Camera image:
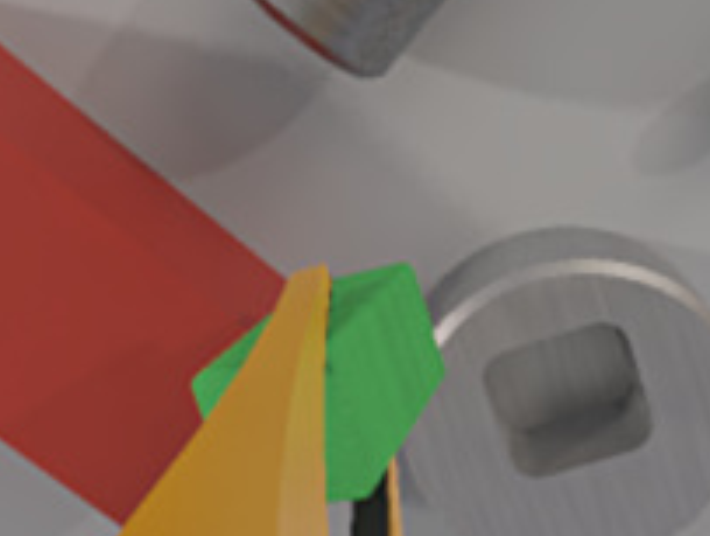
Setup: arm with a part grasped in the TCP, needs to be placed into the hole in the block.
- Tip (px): (372, 332)
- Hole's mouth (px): (568, 402)
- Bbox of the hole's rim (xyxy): [474, 314, 659, 485]
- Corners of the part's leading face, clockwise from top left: (297, 286), (411, 259), (449, 378), (336, 400)
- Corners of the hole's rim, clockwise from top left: (474, 360), (621, 314), (659, 443), (518, 485)
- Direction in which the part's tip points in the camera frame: [0.31, -0.25, 0.92]
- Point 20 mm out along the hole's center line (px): (591, 464)
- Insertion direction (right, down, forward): [0.00, -0.31, 0.95]
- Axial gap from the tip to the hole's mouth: 18.1 mm
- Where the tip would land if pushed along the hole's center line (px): (373, 286)
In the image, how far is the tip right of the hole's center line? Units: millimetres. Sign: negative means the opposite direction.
-28.5
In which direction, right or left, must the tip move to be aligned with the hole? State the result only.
Right
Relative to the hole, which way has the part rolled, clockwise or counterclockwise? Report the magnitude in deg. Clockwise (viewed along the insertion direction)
0.0°
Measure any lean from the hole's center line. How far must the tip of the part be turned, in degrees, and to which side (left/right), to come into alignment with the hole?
16.8 degrees, left
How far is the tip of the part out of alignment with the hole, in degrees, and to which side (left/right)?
16.8 degrees, right
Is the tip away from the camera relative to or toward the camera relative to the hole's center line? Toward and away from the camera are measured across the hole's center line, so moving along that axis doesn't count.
Toward
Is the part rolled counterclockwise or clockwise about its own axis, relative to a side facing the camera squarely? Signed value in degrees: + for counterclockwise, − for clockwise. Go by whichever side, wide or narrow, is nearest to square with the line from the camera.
-33.0
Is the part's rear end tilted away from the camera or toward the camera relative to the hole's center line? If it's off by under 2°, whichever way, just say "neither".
Toward
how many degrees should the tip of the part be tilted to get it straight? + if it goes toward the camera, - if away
+6.7°
